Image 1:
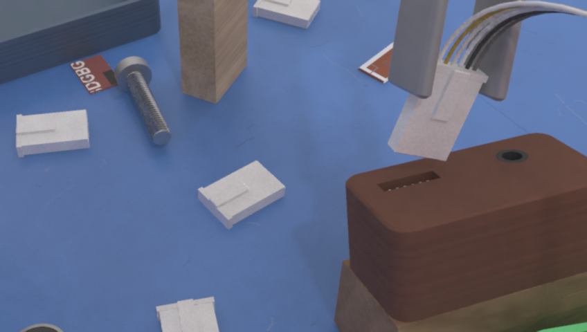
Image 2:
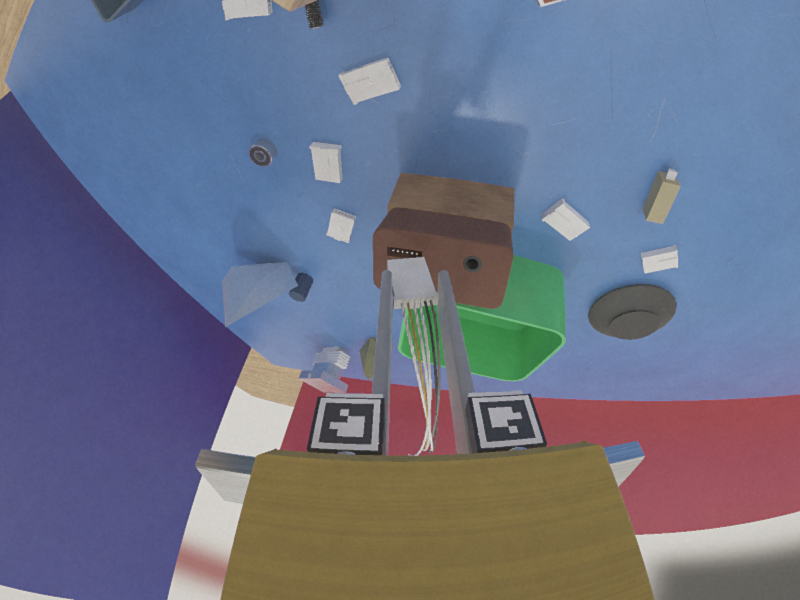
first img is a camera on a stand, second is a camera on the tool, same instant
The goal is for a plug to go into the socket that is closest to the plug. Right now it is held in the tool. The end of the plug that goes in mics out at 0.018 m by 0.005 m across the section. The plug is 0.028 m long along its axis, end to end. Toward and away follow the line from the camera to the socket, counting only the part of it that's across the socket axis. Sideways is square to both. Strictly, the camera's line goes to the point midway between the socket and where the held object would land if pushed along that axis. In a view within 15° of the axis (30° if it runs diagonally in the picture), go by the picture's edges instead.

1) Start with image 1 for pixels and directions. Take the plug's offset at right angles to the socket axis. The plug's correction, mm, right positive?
-2 mm
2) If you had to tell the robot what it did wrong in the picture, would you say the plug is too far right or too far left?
I'd say it's too far right.
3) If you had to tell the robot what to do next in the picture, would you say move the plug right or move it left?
I'd say move it left.
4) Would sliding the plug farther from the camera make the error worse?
Yes
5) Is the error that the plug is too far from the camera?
Yes
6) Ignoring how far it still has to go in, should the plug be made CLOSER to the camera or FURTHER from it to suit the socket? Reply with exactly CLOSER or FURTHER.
CLOSER
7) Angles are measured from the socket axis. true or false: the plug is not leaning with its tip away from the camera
true
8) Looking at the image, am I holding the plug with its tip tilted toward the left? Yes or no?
Yes
